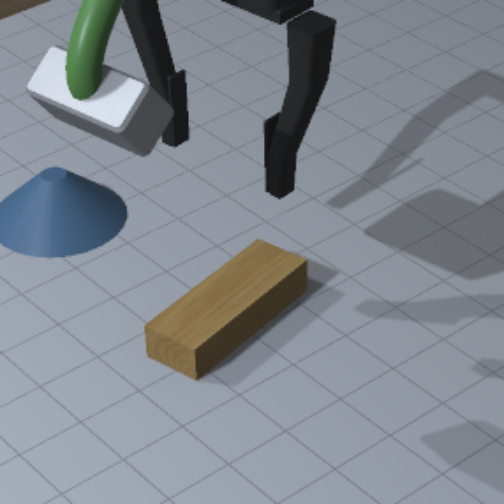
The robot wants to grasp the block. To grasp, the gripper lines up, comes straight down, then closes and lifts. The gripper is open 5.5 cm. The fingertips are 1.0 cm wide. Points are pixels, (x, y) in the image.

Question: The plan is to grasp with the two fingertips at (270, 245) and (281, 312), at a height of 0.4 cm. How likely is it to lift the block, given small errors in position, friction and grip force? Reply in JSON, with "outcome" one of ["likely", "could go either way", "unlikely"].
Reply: {"outcome": "unlikely"}
